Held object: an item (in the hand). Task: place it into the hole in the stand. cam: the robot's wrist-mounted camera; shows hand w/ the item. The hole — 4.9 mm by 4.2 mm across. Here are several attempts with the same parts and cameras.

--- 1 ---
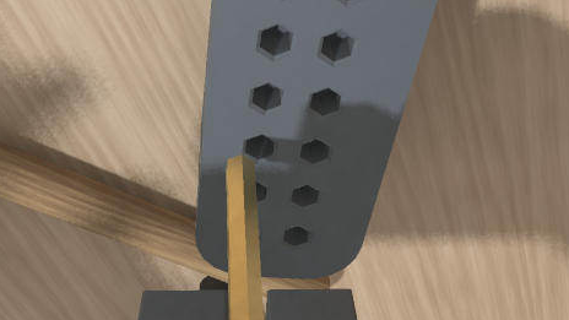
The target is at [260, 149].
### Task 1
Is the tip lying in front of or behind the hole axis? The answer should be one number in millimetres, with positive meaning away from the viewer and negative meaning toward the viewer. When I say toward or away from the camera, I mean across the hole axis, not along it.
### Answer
-0.6

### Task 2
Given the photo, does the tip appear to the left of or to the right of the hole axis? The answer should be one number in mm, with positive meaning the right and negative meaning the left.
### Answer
-3.0
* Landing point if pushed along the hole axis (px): [240, 146]
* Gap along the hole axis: 4.3 mm

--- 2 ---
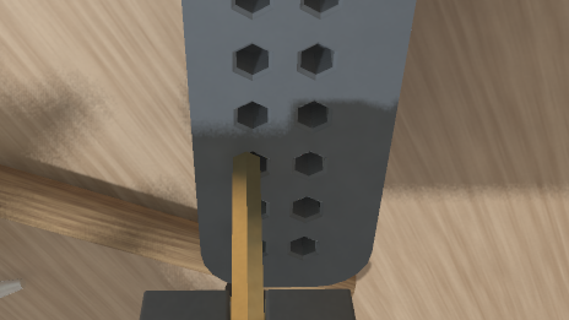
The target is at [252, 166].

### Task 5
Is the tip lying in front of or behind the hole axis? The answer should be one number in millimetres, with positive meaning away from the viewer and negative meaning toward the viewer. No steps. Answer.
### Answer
-1.1

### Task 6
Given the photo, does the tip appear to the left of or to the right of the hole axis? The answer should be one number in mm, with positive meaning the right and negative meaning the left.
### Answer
-0.9
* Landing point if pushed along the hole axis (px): [246, 161]
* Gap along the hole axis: 0.2 mm

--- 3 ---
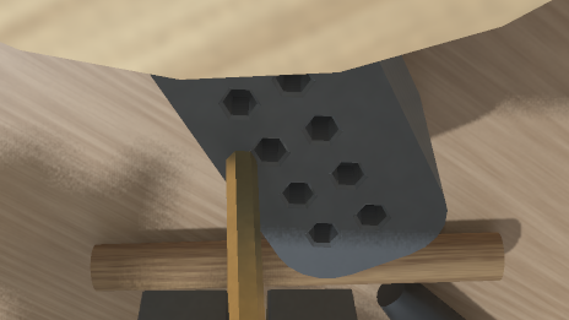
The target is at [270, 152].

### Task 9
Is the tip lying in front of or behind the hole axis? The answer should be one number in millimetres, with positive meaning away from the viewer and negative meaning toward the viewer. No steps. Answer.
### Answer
0.3

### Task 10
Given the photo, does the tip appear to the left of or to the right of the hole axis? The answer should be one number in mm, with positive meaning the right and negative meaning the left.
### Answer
-4.2
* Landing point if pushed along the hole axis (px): [242, 152]
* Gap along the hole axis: 1.9 mm

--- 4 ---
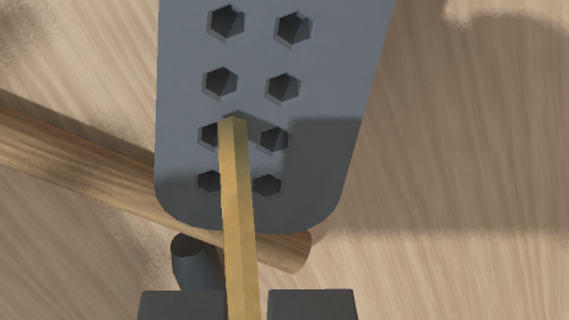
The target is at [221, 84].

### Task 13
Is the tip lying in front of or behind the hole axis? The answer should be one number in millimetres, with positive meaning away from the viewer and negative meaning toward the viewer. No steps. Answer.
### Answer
6.2

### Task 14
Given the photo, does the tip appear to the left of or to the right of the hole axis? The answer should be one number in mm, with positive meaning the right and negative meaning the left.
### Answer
1.4
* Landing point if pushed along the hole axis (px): [231, 121]
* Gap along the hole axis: 0.6 mm

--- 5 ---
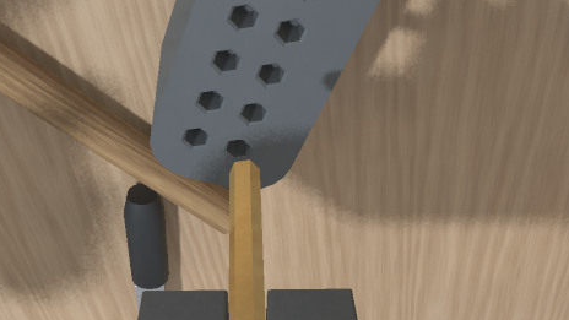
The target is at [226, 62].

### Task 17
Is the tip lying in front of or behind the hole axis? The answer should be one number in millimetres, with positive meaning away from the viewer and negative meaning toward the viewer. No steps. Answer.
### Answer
-1.5

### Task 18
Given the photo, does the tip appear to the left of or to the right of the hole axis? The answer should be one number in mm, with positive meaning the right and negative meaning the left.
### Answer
2.9
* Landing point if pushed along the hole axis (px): [243, 55]
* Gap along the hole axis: 29.6 mm

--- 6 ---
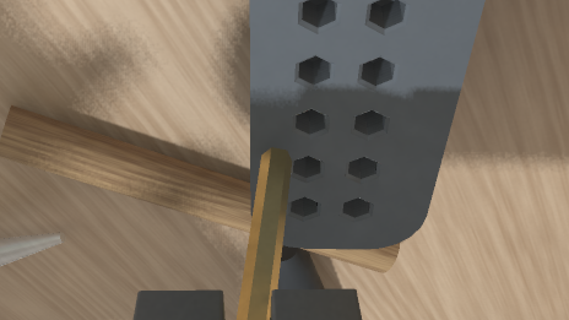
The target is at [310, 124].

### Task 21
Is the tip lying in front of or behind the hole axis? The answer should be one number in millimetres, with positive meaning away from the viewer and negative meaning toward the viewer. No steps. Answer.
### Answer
4.3

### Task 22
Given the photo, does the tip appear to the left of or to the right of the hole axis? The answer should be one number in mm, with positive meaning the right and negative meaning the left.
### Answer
-4.9
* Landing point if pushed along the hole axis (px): [277, 146]
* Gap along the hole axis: 2.1 mm

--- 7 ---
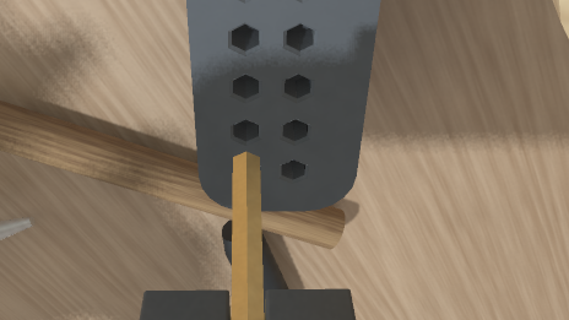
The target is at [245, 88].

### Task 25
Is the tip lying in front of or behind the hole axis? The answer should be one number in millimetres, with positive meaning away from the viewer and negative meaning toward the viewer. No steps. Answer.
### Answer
0.0

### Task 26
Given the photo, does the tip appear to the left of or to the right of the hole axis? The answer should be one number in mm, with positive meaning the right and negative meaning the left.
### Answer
0.0
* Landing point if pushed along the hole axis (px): [245, 88]
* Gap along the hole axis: 17.5 mm

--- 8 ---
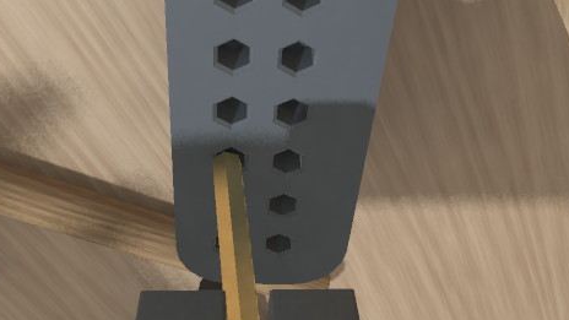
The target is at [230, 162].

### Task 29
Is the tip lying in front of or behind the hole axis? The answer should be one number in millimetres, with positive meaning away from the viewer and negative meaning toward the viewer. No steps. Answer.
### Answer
-1.0

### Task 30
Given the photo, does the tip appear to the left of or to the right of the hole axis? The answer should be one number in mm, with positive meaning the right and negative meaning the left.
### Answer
-0.6
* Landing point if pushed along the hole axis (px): [226, 157]
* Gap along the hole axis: 1.0 mm
